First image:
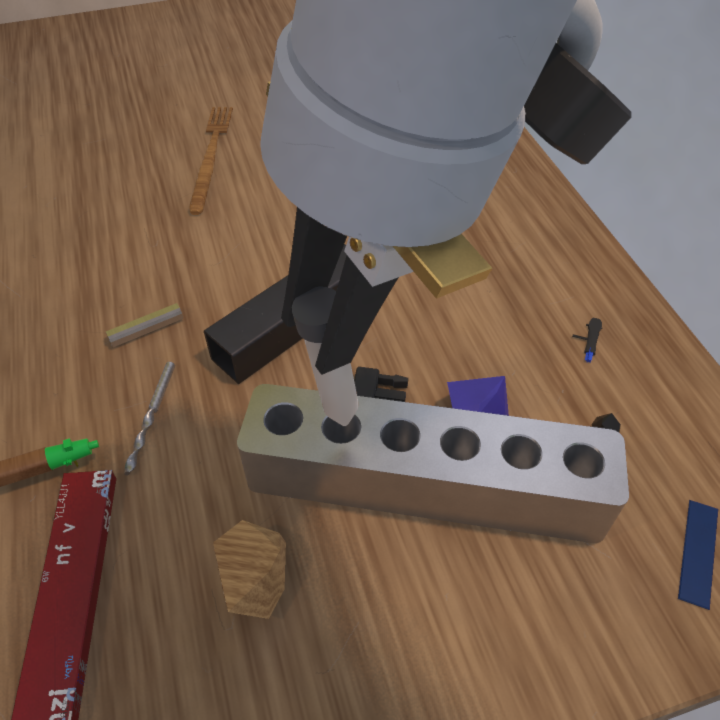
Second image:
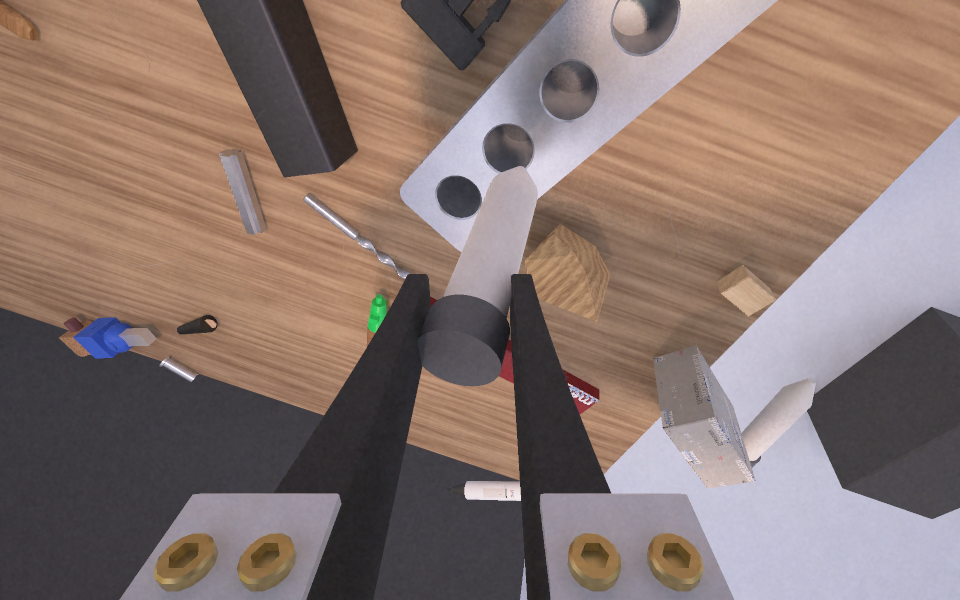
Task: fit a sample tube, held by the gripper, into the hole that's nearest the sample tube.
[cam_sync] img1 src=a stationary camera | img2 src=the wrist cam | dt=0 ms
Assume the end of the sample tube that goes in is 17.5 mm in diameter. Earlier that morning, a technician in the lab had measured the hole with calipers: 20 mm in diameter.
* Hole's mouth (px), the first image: [341, 426]
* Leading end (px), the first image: [344, 422]
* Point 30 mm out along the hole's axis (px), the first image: [339, 393]
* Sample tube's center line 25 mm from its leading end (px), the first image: [338, 394]
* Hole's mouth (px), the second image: [508, 150]
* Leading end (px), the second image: [520, 171]
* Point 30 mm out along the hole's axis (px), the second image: [495, 181]
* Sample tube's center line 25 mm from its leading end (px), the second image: [508, 207]
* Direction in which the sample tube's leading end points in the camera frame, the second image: [0.21, -0.69, 0.69]
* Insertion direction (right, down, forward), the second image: [0.18, -0.62, 0.77]
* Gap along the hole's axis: 15 mm
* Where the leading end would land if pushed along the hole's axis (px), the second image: [525, 156]
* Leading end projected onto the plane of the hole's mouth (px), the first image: [345, 437]

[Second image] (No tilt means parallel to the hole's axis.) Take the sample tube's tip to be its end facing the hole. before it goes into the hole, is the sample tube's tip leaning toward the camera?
yes
